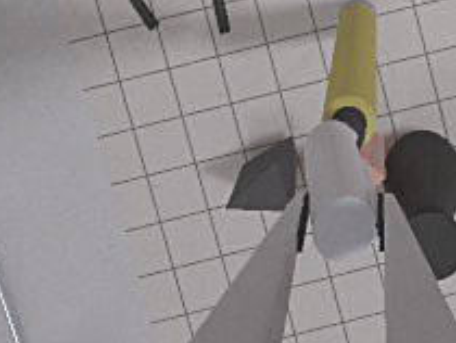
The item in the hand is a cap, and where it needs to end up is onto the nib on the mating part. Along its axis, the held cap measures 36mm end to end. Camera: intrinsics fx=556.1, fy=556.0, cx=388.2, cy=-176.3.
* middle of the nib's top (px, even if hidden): [346, 147]
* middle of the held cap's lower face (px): [329, 145]
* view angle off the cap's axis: 31 deg
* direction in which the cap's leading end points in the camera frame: [-0.20, -0.01, 0.98]
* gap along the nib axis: 6.8 mm
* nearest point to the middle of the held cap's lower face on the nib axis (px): [345, 161]
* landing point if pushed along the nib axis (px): [331, 132]
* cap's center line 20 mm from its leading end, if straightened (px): [323, 191]
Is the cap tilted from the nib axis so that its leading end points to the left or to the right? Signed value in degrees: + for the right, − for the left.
-10
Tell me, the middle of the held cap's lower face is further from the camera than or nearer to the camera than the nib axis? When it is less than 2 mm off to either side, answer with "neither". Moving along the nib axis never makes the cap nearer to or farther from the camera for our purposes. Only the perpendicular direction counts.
nearer
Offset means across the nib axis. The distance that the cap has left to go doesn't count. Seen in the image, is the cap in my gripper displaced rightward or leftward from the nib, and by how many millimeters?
Leftward, 5.3 mm
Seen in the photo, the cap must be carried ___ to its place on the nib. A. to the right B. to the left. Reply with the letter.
A
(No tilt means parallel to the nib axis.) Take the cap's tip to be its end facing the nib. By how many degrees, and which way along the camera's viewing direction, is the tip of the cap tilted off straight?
4° away from the camera
